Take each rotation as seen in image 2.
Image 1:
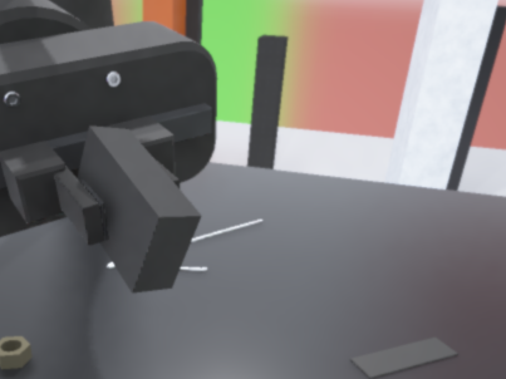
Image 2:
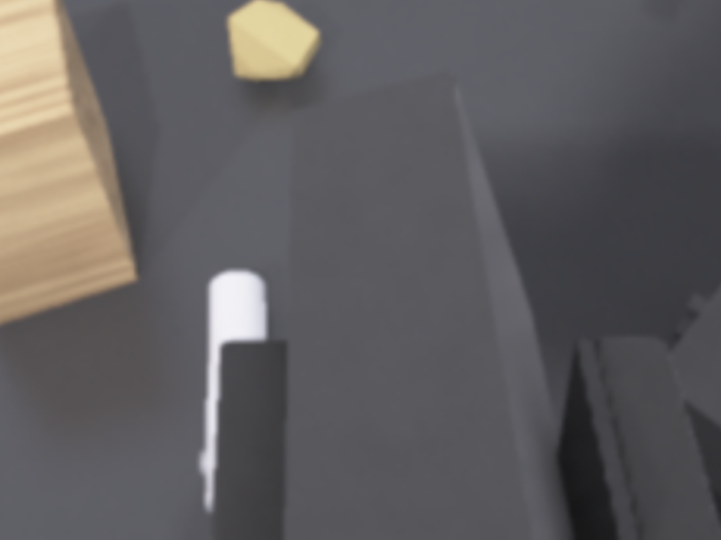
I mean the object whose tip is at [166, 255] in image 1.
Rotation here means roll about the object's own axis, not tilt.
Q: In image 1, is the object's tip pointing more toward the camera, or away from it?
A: toward
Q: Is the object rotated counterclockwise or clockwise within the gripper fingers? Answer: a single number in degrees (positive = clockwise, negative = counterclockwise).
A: -18
